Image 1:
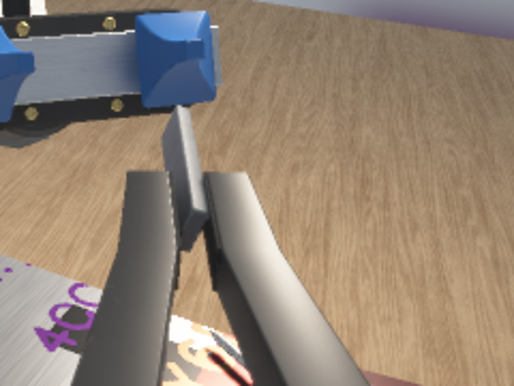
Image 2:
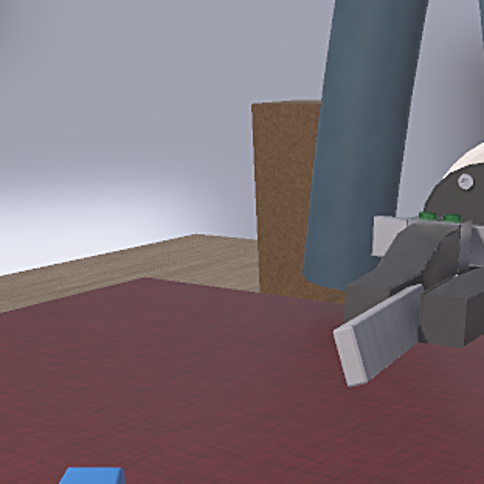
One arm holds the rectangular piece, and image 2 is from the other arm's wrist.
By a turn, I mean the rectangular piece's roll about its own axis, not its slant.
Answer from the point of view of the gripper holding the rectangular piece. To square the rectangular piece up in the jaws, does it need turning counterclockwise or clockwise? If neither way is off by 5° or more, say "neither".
Counterclockwise
